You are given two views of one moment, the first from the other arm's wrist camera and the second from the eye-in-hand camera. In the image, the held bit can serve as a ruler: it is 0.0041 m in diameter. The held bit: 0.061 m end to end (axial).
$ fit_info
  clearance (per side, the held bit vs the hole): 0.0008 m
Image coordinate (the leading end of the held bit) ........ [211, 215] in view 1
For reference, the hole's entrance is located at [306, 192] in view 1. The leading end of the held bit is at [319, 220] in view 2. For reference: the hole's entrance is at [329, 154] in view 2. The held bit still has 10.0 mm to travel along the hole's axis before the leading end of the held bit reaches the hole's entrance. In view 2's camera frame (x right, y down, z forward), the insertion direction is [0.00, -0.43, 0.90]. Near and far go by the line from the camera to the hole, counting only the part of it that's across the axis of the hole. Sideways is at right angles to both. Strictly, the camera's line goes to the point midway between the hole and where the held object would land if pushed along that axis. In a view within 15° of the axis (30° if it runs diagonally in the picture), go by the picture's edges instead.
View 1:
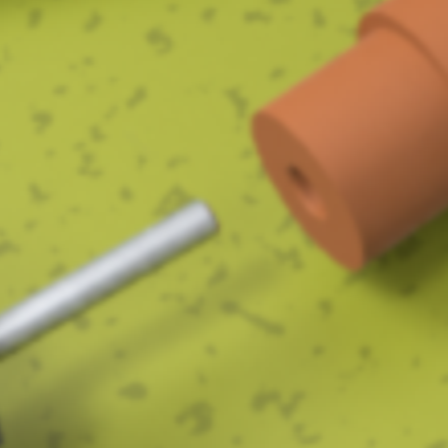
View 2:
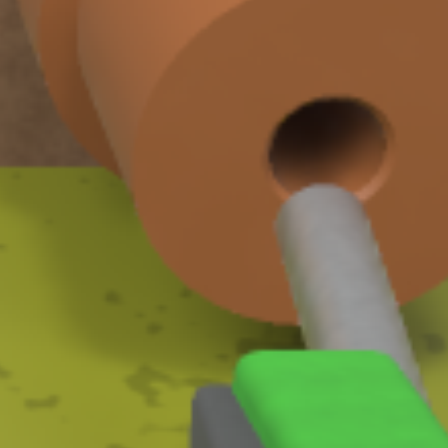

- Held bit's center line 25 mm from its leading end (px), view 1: [4, 335]
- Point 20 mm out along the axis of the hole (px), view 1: [155, 297]
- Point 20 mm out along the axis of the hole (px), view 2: [444, 366]
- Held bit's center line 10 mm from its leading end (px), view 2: [354, 333]
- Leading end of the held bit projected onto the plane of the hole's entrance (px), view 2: [269, 123]
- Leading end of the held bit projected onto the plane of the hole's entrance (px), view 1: [286, 164]
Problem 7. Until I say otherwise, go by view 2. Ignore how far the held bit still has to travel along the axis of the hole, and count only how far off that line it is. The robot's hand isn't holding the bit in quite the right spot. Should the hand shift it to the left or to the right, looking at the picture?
It should shift it to the right.
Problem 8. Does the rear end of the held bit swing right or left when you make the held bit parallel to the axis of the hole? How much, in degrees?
Right, 5°
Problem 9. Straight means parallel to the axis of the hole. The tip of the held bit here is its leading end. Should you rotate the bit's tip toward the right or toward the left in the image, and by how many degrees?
Toward the left, 5°
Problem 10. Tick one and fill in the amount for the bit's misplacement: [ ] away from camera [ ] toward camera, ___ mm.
Toward camera, 3.0 mm
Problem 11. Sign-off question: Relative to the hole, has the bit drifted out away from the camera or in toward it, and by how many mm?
In toward the camera, 3.0 mm
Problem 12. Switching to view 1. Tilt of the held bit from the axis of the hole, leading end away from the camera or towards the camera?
Towards
